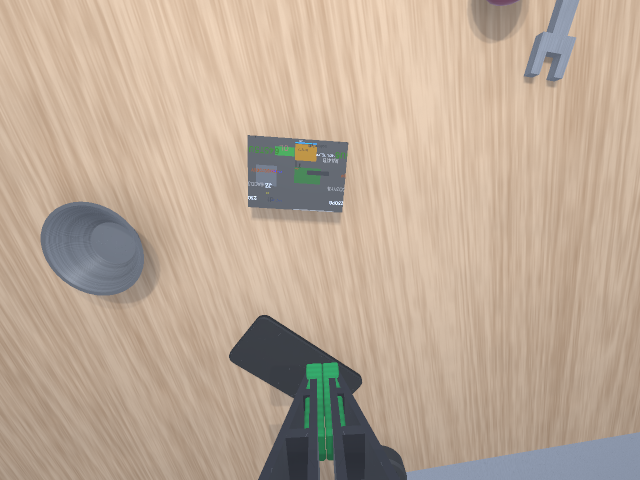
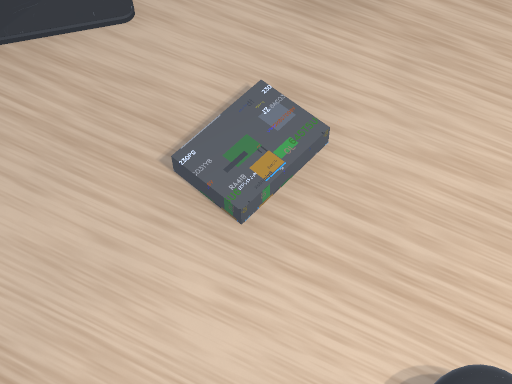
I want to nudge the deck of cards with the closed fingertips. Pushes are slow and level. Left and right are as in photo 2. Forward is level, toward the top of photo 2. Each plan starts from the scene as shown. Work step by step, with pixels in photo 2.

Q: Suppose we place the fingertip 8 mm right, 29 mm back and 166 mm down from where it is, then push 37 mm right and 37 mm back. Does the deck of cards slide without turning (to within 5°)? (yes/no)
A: Center of mass: (251, 149)
Path: (152, 140) to (203, 183)
Looking along the push, its line passes 43 mm right of the center of mass.
Pushing on the right turns it counterclockwise.
Answer: no

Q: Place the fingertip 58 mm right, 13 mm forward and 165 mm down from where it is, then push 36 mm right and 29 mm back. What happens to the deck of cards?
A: Center of mass: (251, 149)
Path: (223, 94) to (272, 124)
Looking along the push, its line passes 27 mm left of the center of mass.
Pushing on the left turns it clockwise.
Answer: It slides, and turns clockwise by about 30° (seen from above).

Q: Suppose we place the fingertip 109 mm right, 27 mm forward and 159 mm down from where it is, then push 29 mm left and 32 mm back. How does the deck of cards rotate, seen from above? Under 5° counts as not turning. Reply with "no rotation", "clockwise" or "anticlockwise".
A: Center of mass: (251, 149)
Path: (292, 73) to (253, 107)
Looking along the push, its line passes 22 mm right of the center of mass.
Pushing on the right turns it counterclockwise.
Answer: anticlockwise

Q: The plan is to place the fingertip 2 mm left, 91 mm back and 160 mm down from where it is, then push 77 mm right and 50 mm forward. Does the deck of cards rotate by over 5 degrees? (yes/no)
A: Center of mass: (251, 149)
Path: (130, 210) to (245, 149)
The line of the push goes through the center of mass.
That leaves almost no lever to turn it.
Answer: no
